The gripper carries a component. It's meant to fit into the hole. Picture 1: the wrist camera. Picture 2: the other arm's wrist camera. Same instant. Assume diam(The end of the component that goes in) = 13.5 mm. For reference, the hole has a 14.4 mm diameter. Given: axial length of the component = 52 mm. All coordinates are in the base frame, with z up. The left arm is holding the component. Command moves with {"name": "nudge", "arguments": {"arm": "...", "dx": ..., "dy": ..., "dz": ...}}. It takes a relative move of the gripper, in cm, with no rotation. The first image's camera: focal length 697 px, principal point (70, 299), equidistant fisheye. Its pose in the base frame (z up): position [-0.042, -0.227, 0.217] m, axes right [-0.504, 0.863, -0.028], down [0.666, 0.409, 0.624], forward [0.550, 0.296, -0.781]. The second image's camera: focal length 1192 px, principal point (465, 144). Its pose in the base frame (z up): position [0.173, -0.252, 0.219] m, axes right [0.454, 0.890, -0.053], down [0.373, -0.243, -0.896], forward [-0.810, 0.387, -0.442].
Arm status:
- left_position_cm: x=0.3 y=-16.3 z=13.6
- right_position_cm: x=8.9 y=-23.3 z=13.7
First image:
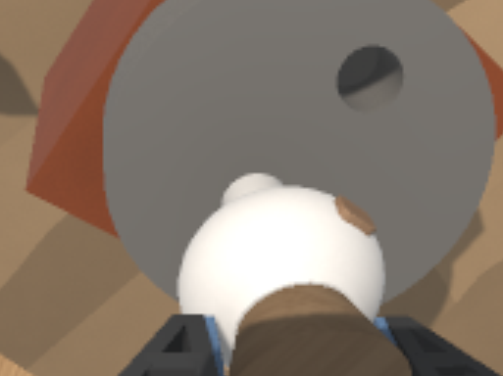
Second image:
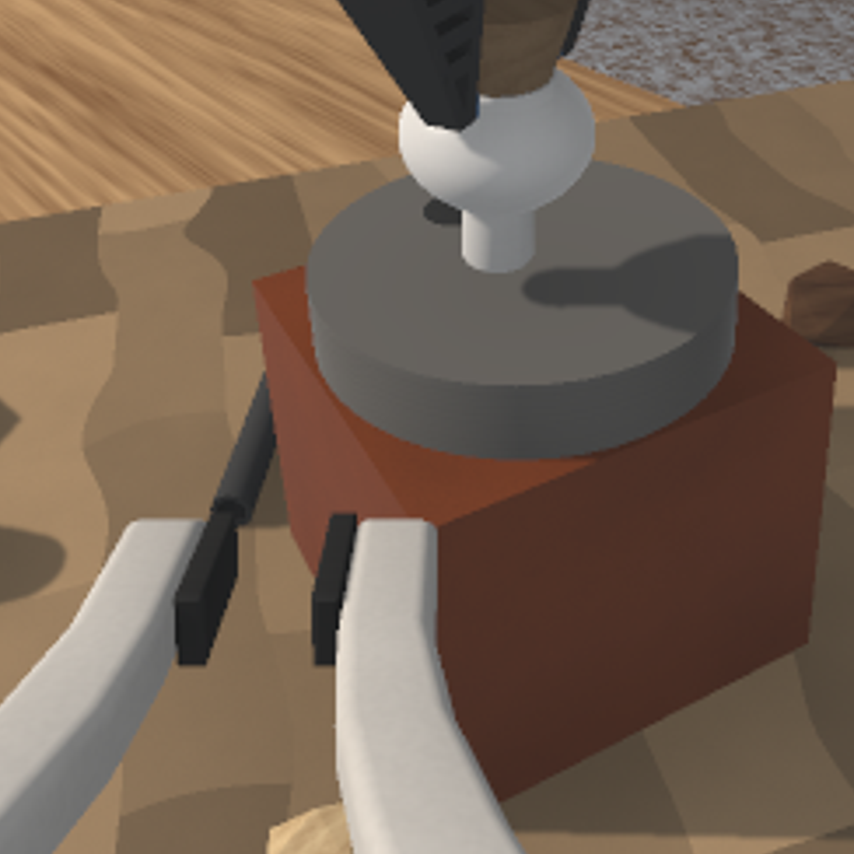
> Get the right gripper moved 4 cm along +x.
{"name": "nudge", "arguments": {"arm": "right", "dx": 4.0, "dy": 0.0, "dz": 0.0}}
